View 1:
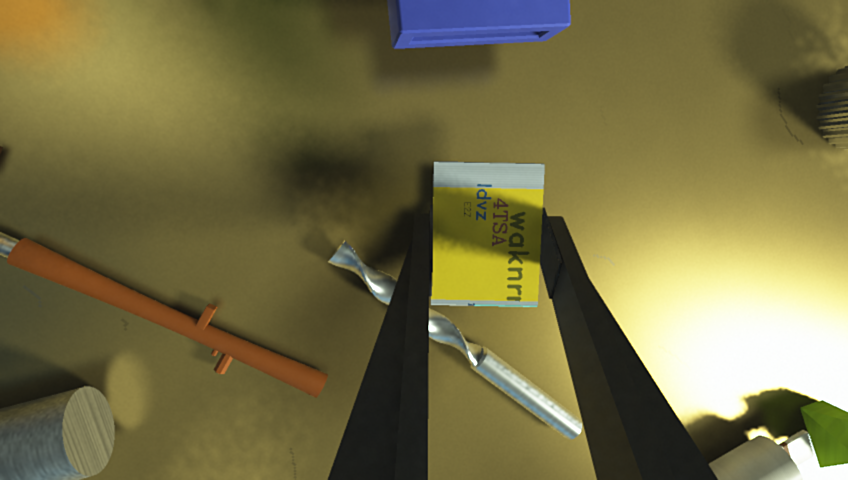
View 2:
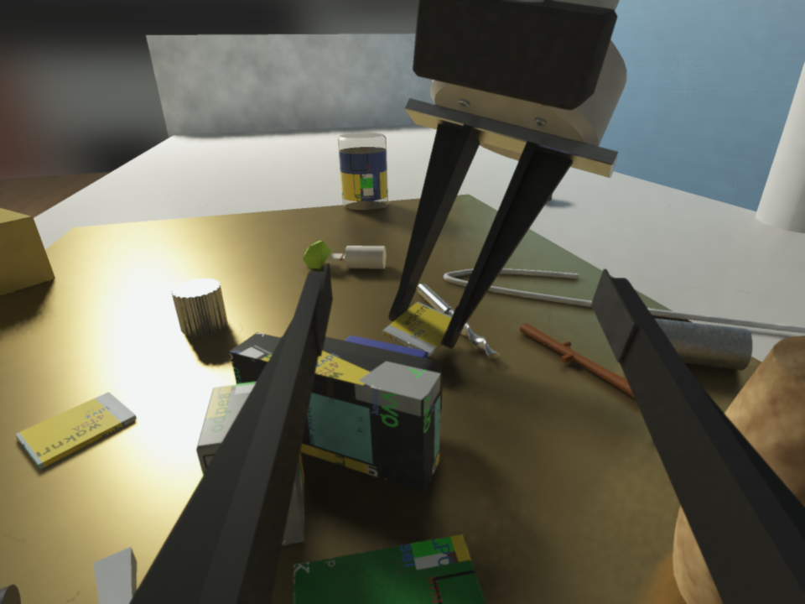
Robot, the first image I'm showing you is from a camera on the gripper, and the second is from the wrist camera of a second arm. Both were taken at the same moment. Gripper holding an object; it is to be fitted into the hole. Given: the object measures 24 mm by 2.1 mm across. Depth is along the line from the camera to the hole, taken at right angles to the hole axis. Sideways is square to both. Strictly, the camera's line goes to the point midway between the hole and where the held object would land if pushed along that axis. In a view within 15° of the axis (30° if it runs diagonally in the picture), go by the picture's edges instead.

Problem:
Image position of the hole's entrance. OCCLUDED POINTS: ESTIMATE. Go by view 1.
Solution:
(479, 37)

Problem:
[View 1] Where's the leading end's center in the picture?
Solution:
(488, 162)

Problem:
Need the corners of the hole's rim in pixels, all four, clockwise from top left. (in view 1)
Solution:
(415, 37), (547, 31), (538, 37), (411, 43)

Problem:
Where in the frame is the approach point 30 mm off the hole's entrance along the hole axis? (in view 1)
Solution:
(491, 194)

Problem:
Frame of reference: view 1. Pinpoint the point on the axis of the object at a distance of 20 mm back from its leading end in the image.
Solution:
(485, 252)

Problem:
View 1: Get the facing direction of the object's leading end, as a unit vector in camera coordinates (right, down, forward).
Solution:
[0.02, -0.99, -0.12]

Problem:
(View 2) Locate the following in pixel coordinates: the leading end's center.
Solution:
(405, 343)

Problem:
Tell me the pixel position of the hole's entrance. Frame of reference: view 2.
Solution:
(388, 354)

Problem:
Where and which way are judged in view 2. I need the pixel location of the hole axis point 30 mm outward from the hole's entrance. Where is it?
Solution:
(417, 320)

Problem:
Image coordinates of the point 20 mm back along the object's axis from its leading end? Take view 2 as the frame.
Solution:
(427, 323)

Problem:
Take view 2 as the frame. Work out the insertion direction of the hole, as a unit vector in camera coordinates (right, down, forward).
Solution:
[-0.40, 0.40, -0.82]

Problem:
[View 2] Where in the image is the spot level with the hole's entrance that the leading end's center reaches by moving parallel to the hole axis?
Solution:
(381, 372)

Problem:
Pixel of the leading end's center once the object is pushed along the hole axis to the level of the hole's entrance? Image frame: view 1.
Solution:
(480, 49)

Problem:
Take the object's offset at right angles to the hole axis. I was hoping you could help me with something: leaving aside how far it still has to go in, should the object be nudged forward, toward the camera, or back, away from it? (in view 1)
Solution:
forward

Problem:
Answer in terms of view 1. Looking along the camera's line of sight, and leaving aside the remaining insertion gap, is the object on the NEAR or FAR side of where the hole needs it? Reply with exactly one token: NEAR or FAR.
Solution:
FAR

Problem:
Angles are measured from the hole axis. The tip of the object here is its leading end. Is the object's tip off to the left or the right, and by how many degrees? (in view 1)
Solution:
The right, 6°

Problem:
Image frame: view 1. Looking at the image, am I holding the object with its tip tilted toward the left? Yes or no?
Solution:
No

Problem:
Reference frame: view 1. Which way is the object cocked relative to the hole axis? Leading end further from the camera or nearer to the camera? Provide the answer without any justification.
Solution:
further

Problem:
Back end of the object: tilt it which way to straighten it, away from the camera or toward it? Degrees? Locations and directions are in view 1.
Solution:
Away from the camera, 3°

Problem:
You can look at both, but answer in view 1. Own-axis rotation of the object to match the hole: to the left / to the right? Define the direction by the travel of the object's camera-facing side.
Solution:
right

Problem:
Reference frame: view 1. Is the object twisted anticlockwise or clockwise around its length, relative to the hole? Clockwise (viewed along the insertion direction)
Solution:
anticlockwise
